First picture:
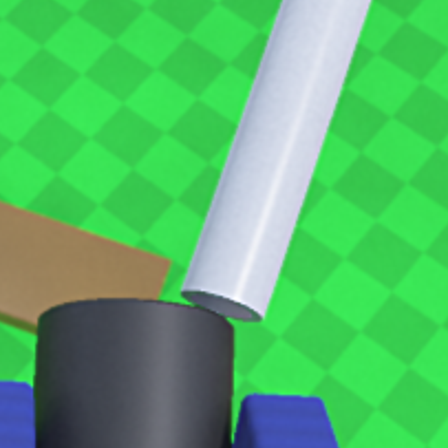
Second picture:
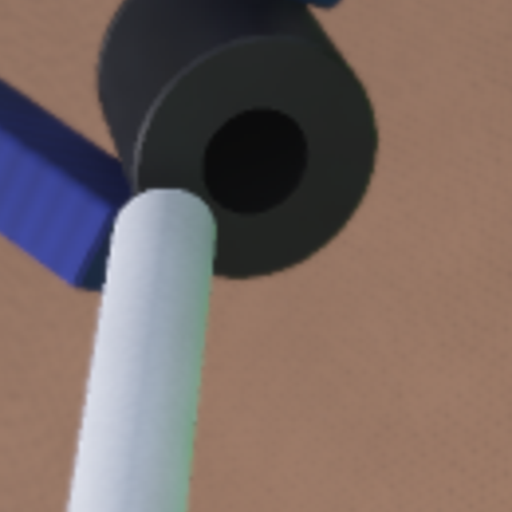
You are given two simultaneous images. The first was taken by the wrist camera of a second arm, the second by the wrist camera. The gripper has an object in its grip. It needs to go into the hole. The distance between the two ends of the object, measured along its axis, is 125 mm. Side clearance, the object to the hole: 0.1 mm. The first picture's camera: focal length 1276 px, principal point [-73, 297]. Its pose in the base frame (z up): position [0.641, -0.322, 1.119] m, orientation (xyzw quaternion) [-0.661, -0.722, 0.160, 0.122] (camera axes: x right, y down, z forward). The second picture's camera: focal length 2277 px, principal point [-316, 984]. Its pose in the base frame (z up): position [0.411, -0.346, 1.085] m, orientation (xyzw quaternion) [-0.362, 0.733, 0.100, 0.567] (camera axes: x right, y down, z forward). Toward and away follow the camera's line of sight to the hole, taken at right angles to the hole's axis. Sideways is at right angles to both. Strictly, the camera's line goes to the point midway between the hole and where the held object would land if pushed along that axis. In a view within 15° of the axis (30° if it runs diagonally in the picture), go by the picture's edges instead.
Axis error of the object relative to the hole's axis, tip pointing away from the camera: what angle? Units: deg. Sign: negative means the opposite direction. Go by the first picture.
+1
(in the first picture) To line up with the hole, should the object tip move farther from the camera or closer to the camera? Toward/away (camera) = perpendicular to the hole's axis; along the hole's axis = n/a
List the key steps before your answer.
The first picture: tip at [221, 306], hole at [135, 322]
The second picture: tip at [164, 234], hole at [255, 162]
Let g be the gap along the axis, d the offset away from the first picture's camera, and s the offset to the right in the first picture
s ≈ 8.4 mm
In the first picture it looks 2.0 mm out along the axis: 0.97 g - 0.24 d + 0.01 s = 2.0
In the second picture it looks 1.2 mm out along the axis: 0.34 g + 0.86 d + 0.38 s = 1.2
Solving: g = 1.3 mm, d = -2.8 mm
So: Farther
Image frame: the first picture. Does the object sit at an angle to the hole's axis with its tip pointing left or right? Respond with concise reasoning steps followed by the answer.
Tip at [221, 306]
30 mm back along its center line: [314, 35]
If it were straight, that would be at [230, 28]
The difference has a component of 83.6 px right
At about 10.0 px/mm, that's 83.6 / 10.0 = 8.4 mm
Its rear end leans asin(8.4 / 30) = 16° that way, so its tip points left
So: Left
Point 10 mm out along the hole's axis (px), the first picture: [139, 228]
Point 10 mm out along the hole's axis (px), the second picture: [275, 201]
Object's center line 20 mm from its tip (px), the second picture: [145, 374]
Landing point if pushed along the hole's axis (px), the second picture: [162, 229]
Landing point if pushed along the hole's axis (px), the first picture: [220, 319]
